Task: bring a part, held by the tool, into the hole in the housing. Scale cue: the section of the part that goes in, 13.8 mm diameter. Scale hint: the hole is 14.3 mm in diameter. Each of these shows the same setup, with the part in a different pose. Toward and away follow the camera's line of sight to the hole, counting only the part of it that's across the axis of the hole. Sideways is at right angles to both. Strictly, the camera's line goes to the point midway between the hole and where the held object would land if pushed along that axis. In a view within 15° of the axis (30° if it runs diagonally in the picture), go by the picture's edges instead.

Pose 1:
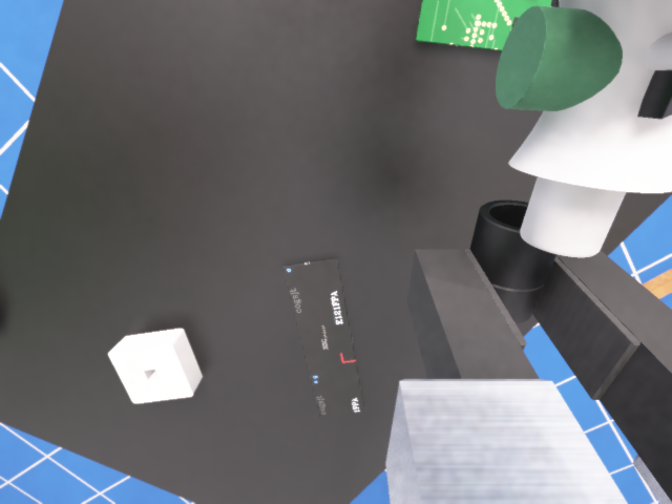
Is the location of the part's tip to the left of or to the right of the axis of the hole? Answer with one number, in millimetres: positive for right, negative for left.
8.0
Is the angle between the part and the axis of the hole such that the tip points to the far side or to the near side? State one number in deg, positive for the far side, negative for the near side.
-6
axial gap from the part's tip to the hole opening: 0.8 mm

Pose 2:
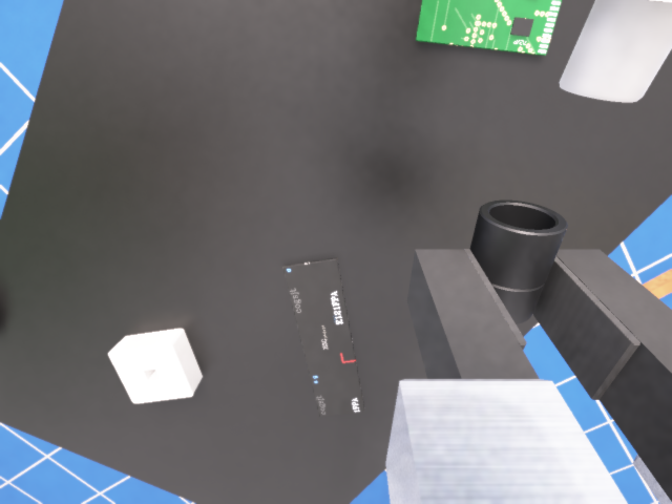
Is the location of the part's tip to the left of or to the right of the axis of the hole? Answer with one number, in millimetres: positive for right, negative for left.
5.9
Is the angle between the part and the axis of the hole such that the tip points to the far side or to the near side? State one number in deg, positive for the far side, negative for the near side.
4
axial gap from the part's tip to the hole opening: 26.8 mm

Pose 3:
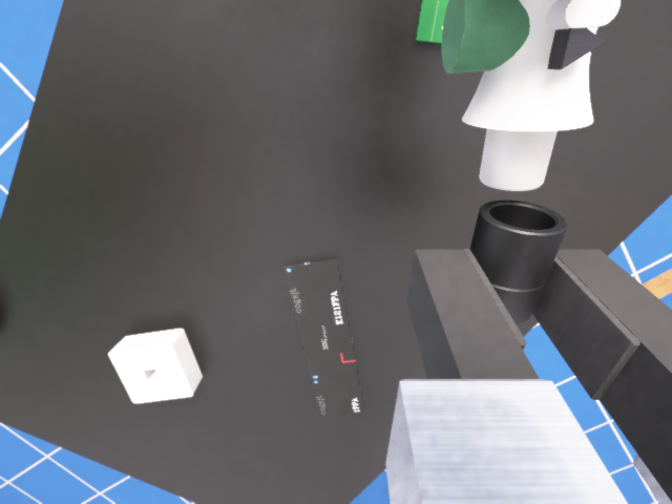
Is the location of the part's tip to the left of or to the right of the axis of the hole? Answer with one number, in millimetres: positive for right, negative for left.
-4.6
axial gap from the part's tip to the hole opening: 6.9 mm
